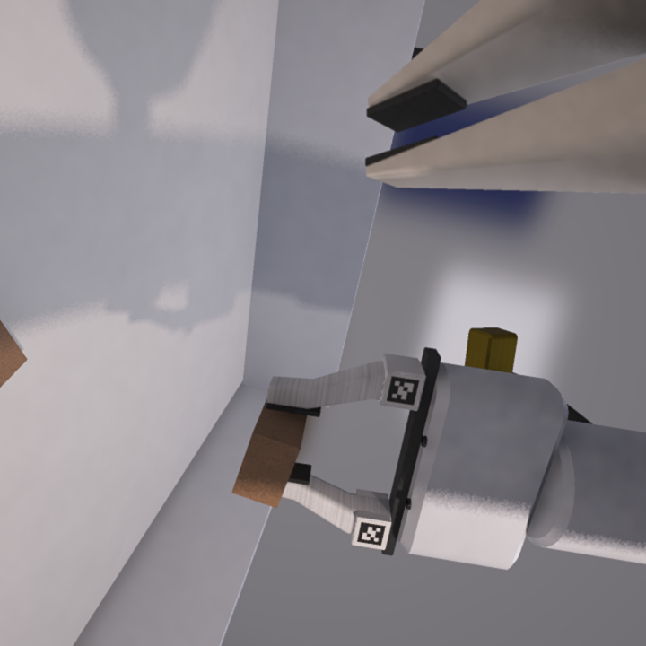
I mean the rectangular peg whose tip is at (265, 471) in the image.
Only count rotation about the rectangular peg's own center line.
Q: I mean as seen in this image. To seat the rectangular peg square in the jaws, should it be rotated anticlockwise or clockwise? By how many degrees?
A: Anticlockwise, 11°

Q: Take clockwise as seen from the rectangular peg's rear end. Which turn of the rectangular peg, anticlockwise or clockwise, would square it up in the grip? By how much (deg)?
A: Clockwise, 11°

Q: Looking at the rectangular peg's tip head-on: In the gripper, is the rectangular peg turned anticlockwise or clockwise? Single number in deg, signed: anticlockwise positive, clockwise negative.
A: -11
